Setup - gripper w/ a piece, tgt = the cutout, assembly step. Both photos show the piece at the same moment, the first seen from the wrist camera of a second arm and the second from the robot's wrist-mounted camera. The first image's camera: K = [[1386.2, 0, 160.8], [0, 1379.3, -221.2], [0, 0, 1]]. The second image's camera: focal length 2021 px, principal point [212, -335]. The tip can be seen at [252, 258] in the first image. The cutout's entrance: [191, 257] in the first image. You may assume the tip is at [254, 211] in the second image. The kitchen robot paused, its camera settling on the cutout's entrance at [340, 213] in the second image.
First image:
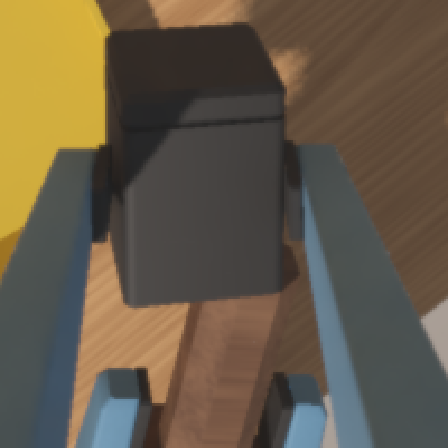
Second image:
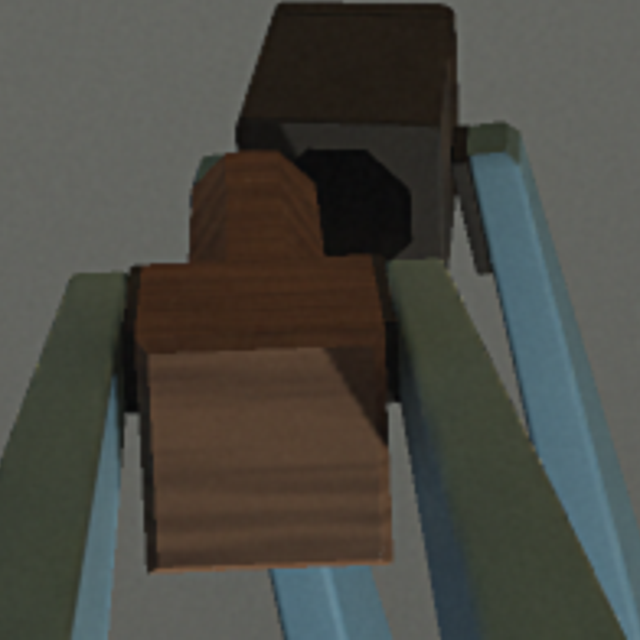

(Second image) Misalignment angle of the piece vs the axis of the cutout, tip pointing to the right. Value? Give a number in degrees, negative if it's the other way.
-7
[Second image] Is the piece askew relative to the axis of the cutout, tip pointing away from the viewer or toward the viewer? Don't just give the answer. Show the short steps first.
If it were straight, the piece would be seen about 31° from end-on
It's seen about 20° from end-on
Its rear end leans 31 - 20 = 11° toward the viewer, so its tip points away from the viewer
Answer: away
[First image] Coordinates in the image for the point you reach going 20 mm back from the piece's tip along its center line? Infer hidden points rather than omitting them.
[223, 368]
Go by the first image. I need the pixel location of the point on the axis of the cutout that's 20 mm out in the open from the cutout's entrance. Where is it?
[191, 384]
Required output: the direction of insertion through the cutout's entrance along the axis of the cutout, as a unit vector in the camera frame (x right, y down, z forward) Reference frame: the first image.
[-0.01, -0.97, -0.23]
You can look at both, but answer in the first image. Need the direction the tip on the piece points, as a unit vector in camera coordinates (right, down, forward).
[0.19, -0.91, -0.36]
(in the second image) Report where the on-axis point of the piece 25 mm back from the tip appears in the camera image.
[258, 310]
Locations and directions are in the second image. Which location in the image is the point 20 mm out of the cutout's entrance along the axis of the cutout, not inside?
[317, 323]
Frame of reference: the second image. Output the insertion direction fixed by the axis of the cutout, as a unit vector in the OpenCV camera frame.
[0.17, -0.26, 0.95]
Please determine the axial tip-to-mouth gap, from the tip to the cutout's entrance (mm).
1.7
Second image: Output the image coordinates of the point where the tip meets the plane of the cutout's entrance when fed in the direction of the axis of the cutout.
[256, 202]
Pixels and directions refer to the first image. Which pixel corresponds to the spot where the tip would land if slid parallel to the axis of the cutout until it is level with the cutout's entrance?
[252, 248]
